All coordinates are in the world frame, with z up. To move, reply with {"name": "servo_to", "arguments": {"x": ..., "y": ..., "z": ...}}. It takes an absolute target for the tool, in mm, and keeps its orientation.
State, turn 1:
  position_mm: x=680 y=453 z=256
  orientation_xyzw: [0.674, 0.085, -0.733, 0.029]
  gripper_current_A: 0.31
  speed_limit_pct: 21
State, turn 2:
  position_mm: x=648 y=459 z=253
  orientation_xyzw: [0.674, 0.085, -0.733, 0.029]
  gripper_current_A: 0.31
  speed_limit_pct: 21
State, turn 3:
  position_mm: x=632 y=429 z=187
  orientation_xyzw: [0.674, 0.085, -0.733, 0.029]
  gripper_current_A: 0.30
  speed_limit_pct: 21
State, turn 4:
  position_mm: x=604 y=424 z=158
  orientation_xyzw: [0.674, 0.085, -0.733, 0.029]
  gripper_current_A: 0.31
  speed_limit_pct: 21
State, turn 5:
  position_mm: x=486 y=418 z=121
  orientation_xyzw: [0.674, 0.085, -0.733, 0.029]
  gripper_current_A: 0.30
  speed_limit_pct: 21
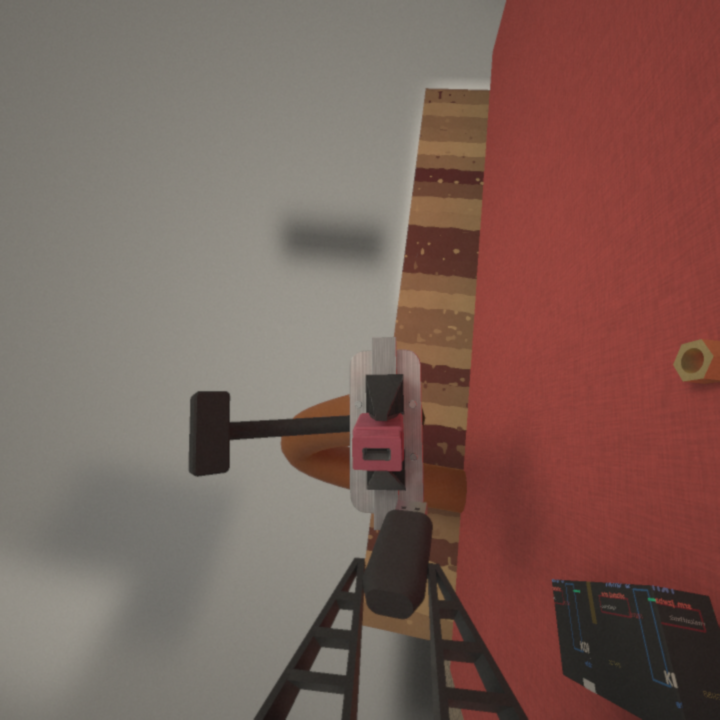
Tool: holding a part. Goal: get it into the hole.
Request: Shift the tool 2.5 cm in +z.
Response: {"name": "servo_to", "arguments": {"x": 486, "y": 418, "z": 146}}

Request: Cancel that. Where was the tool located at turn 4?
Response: x=604 y=424 z=158

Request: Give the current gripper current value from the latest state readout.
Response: 0.30 A
